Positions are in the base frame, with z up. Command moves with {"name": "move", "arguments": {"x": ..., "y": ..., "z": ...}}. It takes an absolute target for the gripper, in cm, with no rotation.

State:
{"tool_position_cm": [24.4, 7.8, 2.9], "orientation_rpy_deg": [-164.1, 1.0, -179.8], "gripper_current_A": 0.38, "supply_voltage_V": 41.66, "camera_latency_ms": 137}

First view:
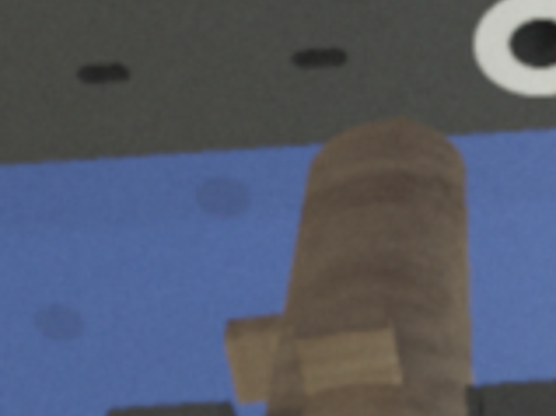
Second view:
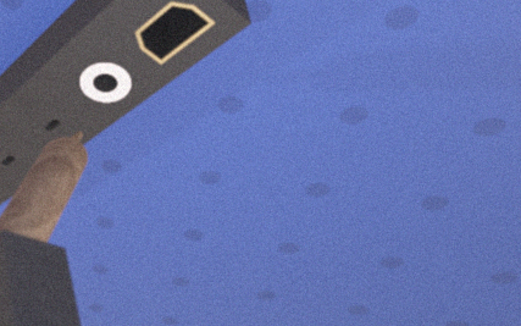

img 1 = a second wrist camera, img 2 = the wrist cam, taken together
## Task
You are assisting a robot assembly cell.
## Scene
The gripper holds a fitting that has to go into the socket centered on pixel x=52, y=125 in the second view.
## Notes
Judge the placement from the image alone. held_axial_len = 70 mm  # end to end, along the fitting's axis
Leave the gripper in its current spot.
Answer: {"name": "move", "arguments": {"x": 24.4, "y": 7.8, "z": 2.9}}
